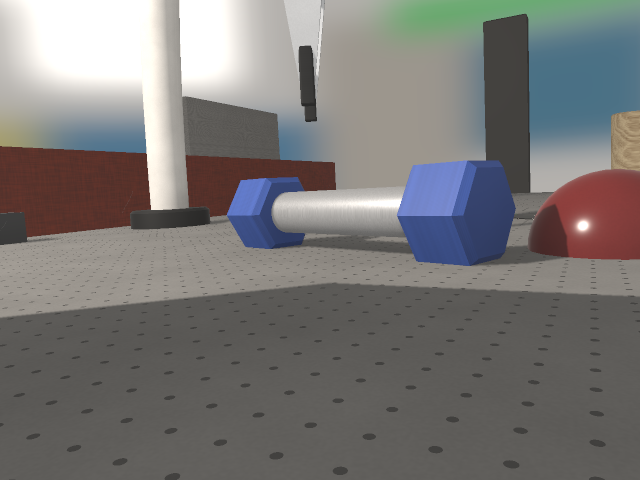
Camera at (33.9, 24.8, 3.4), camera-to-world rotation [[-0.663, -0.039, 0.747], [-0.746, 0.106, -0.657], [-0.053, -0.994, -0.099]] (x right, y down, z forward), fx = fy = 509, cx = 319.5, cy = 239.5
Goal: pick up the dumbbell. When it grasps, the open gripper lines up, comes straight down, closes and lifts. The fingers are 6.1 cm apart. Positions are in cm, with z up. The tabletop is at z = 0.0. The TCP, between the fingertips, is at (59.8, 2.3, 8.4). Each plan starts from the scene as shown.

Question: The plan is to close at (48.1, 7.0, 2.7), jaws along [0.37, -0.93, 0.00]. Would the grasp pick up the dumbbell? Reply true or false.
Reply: false

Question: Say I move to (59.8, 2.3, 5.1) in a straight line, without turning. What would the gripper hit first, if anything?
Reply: Nothing

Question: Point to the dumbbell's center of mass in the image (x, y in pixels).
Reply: (347, 212)

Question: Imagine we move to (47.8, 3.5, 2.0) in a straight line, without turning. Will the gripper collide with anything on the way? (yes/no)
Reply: yes
